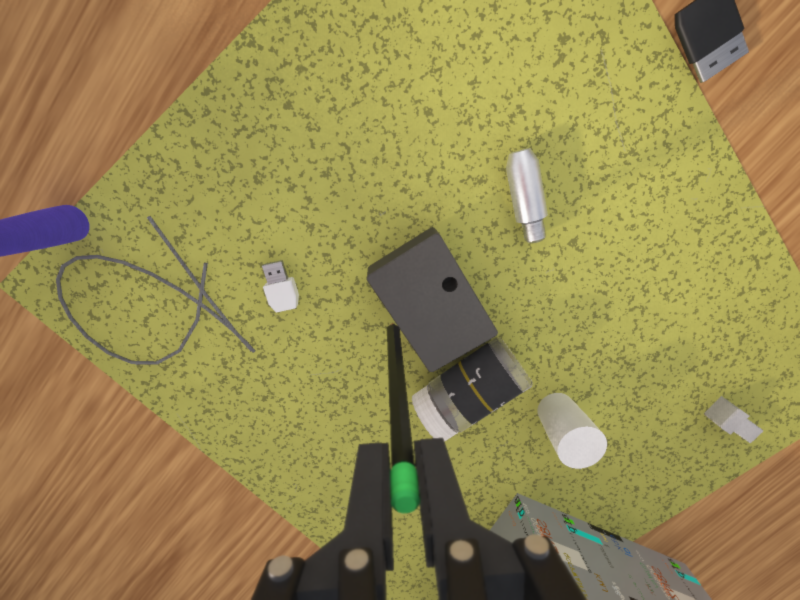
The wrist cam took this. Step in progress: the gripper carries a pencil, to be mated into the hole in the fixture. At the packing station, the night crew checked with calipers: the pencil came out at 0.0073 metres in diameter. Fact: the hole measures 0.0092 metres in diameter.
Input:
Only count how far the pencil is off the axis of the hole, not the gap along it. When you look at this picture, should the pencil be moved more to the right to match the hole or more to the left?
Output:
right
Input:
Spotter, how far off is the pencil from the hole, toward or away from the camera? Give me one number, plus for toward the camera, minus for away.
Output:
-1.4 mm
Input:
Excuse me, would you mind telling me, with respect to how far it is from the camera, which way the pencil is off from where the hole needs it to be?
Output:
Too far from the camera
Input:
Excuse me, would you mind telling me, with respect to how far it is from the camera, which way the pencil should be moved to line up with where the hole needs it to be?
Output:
Nearer the camera
